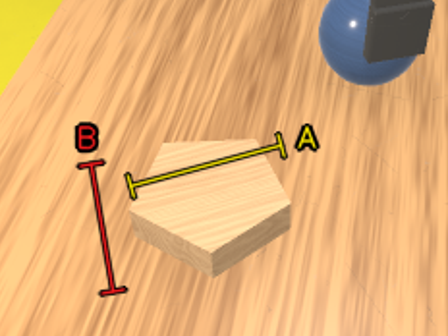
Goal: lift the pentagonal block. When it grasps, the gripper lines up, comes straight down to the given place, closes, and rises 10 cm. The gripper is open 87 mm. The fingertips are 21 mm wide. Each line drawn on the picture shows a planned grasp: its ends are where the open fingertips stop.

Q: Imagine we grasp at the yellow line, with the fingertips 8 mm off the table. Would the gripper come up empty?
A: No
